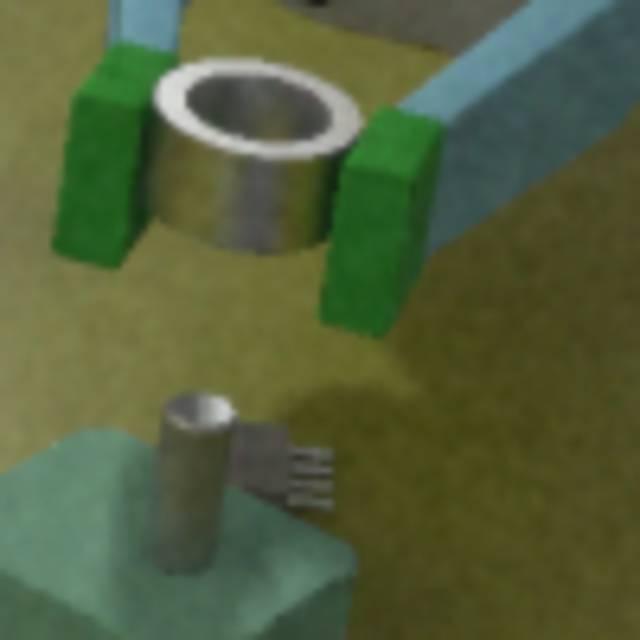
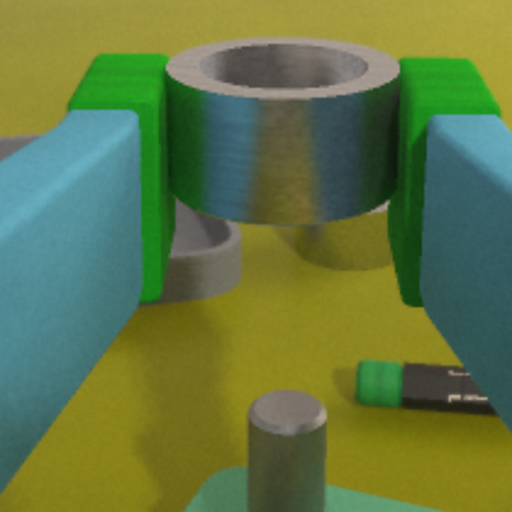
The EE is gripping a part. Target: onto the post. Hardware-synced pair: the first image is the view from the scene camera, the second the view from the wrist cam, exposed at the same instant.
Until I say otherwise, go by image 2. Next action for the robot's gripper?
It's lined up and straight, so push it straight on.
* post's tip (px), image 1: [201, 408]
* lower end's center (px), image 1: [242, 205]
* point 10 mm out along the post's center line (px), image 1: [210, 350]
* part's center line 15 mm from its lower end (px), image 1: [258, 112]
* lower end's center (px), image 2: [282, 182]
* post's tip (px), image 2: [287, 407]
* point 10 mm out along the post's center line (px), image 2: [288, 342]
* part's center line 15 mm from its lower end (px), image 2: [283, 71]
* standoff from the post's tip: 33.8 mm
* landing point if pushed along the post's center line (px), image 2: [279, 412]
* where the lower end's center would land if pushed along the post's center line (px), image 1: [210, 406]
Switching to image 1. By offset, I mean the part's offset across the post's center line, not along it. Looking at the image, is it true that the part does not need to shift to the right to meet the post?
Yes
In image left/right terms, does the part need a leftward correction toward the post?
Yes
